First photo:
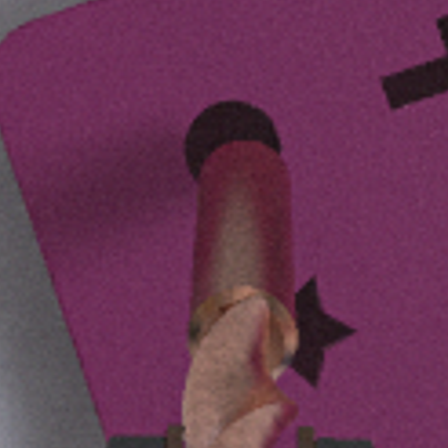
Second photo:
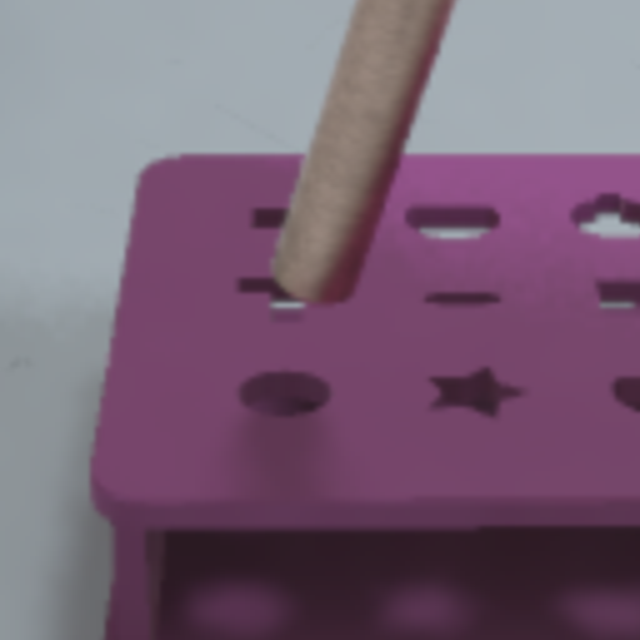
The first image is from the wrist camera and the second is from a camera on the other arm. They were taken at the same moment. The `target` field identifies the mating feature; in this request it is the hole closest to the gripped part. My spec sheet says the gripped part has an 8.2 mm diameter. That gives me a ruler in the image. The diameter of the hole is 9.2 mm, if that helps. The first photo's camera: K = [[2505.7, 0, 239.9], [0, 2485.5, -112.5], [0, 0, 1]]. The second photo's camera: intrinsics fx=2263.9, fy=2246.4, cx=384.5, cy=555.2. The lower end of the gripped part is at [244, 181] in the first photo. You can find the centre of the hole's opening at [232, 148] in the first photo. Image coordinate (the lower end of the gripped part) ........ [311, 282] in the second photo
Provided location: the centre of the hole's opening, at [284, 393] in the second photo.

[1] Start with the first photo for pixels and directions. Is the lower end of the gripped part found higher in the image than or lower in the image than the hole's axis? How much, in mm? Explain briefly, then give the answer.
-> Leading end at [244, 181], hole at [232, 148]
Gap along the axis ≈ 12.3 mm
Pushed straight in, it lands at [233, 179]
Its miss has a component of 30.6 px down in the image
Scale that way ≈ 10.61 px/mm
Offset = 30.6 / 10.61 = 2.9 mm
Answer: 2.9 mm lower
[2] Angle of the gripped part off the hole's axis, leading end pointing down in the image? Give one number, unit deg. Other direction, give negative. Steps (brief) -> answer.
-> Leading end at [244, 181]
50 mm back along its center line: [241, 414]
If it were straight, that would be at [305, 192]
The difference has a component of 224.7 px down in the image
At about 14.43 px/mm, that's 224.7 / 14.43 = 15.6 mm
Its tail end leans asin(15.6 / 50) = 18° that way, so its leading end points up in the image
Answer: -18
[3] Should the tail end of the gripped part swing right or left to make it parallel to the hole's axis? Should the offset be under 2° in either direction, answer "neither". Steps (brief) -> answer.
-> Leading end at [244, 181]
50 mm back along its center line: [241, 414]
If it were straight, that would be at [305, 192]
The difference has a component of 60.7 px left
At about 14.32 px/mm, that's 60.7 / 14.32 = 4.2 mm
Its tail end leans asin(4.2 / 50) = 5° that way, so its leading end points right
Answer: right
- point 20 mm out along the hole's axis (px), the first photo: [251, 149]
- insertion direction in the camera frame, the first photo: [-0.08, 0.10, 0.99]
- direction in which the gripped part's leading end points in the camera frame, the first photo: [0.01, -0.21, 0.98]
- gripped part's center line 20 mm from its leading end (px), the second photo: [370, 106]
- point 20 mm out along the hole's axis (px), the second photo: [281, 203]
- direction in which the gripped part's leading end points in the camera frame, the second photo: [-0.28, 0.70, 0.66]
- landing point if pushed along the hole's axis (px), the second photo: [312, 397]
